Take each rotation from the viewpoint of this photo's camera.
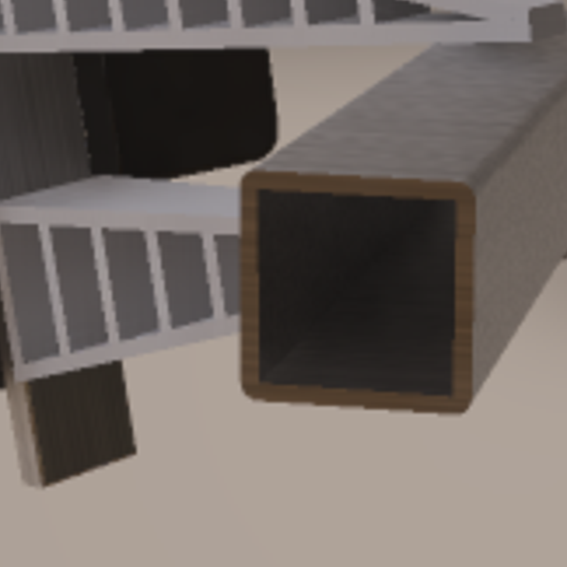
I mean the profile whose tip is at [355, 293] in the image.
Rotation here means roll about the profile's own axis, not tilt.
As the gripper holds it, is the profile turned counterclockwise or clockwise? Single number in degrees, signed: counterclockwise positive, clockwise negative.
-8
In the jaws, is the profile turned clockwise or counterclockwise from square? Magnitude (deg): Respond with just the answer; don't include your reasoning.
clockwise, 8°
